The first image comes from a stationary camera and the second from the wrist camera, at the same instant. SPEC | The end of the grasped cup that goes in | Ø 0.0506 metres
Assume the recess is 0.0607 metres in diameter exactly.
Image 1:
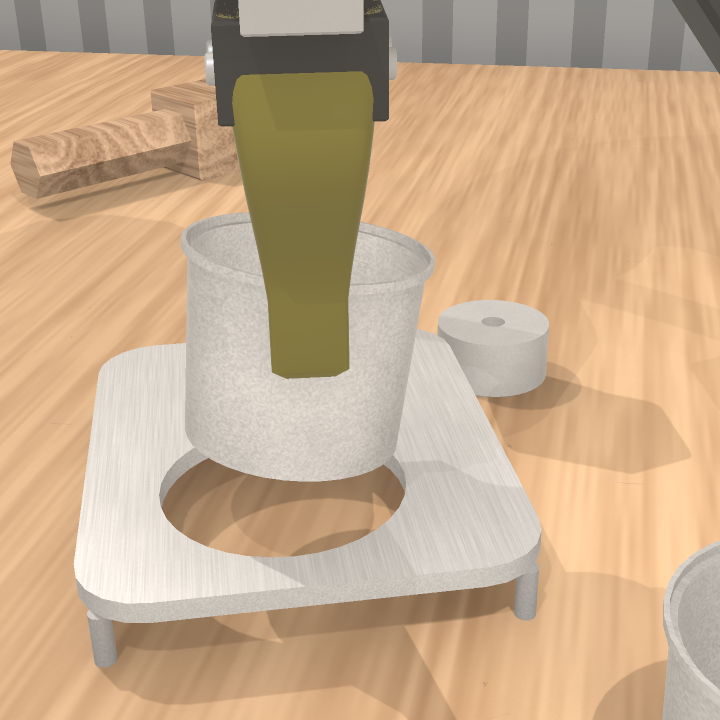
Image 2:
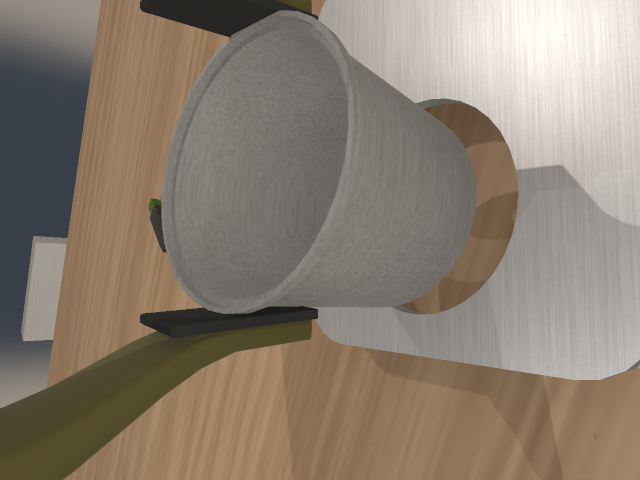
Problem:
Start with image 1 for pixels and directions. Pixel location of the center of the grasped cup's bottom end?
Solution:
[291, 431]

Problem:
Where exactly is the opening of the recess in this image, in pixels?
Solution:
[283, 483]

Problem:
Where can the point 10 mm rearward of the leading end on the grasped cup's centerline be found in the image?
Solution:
[295, 393]

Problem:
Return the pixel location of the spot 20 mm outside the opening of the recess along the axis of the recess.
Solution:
[279, 412]

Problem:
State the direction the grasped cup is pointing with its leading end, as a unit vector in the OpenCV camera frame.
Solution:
[-0.11, 0.93, 0.36]

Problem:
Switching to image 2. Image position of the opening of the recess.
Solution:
[416, 206]

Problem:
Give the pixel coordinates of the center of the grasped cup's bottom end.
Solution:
[383, 208]

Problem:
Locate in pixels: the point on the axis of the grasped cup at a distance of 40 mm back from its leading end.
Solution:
[262, 169]

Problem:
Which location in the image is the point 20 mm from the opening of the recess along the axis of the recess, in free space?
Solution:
[365, 197]

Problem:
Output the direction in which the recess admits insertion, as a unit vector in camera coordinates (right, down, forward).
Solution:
[0.78, 0.07, 0.62]

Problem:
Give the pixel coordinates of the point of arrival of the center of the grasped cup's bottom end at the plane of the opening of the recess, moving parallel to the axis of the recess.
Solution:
[423, 214]

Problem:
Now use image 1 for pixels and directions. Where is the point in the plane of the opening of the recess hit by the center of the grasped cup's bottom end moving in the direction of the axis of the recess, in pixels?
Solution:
[294, 488]

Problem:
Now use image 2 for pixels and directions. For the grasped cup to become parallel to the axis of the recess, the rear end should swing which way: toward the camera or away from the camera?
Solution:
Away

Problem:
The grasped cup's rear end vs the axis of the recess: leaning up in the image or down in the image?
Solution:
Up

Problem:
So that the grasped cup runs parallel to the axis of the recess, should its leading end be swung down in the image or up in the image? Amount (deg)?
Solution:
Up, 6°

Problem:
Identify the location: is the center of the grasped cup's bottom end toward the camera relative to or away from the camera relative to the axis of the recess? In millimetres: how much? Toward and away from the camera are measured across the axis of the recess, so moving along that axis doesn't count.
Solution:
Toward, 3.1 mm
